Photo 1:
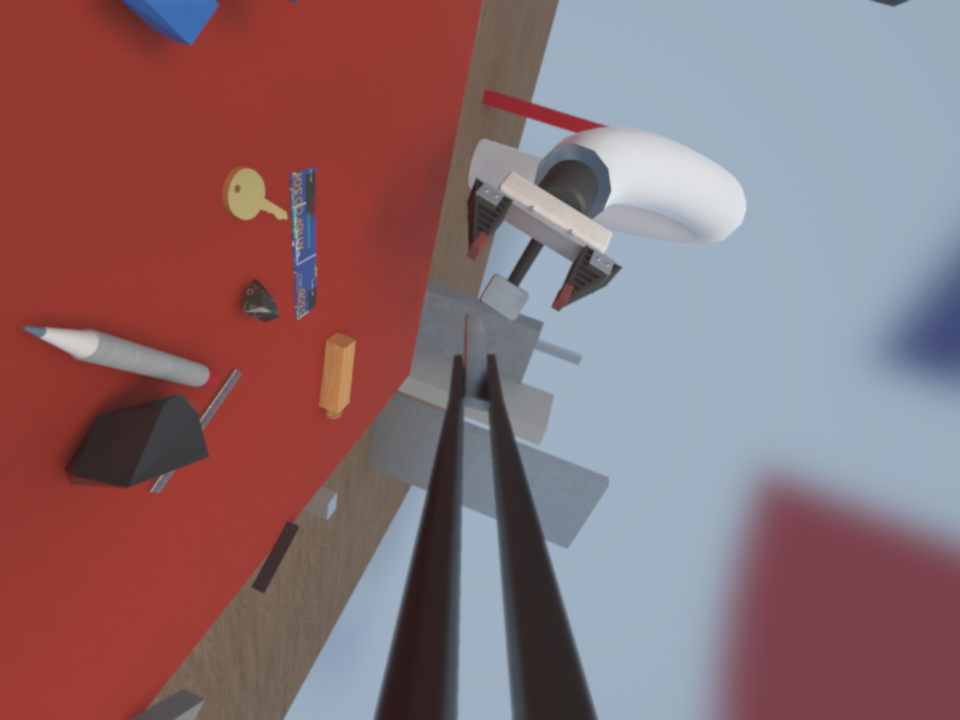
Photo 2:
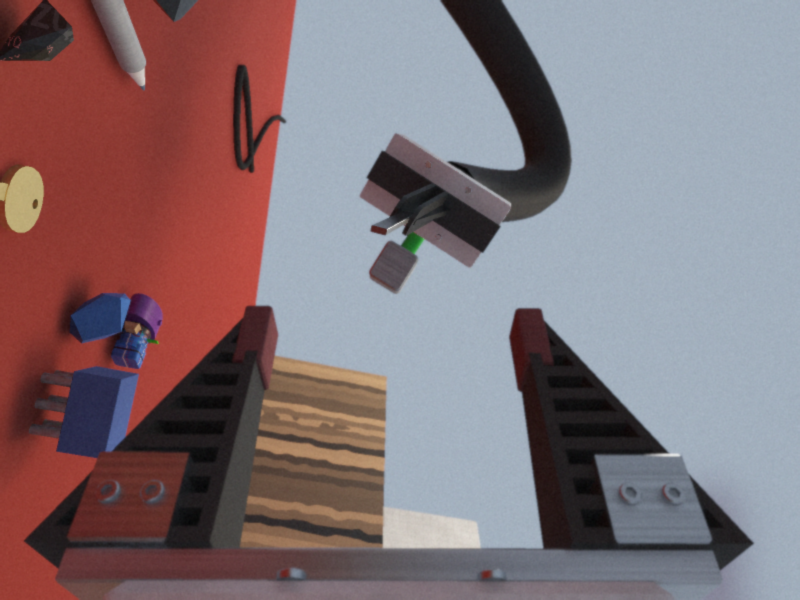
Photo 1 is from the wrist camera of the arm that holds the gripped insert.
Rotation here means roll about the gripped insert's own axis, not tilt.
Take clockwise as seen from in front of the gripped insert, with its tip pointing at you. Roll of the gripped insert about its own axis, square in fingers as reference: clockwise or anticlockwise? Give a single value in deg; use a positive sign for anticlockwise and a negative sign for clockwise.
+18
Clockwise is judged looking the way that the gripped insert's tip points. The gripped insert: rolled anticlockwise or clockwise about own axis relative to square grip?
clockwise
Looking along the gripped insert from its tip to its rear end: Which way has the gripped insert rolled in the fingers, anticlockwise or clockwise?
anticlockwise
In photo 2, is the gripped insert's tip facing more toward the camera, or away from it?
toward
